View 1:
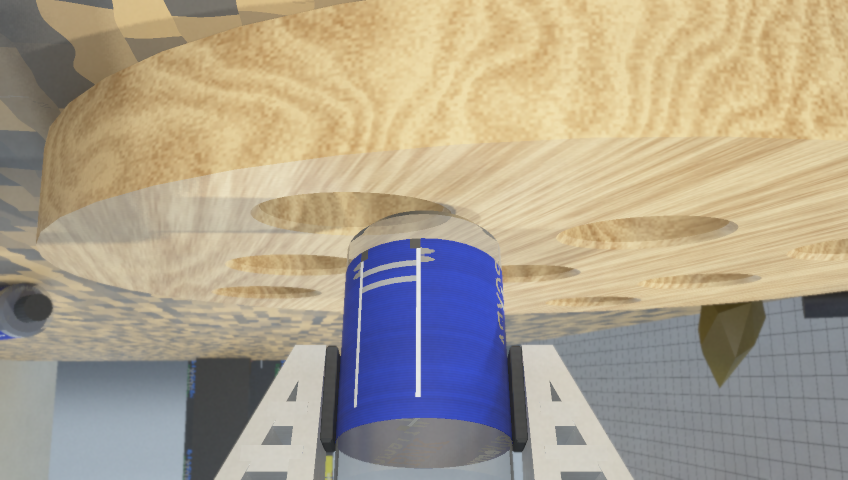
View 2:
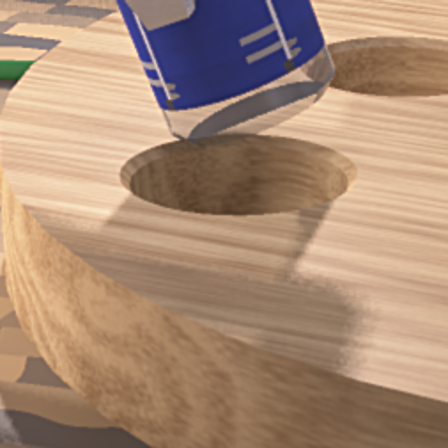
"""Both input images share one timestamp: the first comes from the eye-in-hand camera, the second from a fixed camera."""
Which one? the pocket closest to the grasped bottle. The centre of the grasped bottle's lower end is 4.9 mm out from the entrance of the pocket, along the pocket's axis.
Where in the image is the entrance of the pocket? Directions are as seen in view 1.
(352, 216)

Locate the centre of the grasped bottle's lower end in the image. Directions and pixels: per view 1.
(424, 245)

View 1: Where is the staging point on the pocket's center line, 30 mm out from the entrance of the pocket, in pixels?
(350, 398)

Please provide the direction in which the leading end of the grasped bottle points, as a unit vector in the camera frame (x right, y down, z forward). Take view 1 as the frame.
[0.00, -0.86, 0.52]

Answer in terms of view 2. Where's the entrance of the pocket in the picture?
(239, 172)

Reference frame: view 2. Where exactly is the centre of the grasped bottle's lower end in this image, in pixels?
(256, 112)

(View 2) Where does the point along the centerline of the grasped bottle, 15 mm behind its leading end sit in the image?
(219, 15)

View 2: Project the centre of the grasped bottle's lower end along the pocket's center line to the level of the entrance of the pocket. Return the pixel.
(257, 145)

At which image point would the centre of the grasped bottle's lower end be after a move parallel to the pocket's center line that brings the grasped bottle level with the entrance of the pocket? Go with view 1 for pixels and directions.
(423, 216)

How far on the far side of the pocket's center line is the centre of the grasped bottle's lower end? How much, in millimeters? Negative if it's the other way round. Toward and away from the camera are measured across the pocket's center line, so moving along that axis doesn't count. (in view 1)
0

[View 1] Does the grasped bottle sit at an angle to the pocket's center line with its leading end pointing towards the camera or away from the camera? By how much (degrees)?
away, 20.5°

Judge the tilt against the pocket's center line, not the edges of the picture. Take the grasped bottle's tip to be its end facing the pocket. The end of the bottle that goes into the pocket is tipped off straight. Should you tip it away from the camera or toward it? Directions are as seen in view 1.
toward

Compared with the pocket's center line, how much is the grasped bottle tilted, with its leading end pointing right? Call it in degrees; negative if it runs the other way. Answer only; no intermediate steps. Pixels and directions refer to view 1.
1.4

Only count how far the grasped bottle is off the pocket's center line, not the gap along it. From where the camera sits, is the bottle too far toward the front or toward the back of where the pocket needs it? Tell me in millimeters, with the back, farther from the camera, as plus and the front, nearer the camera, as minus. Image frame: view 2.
+12 mm
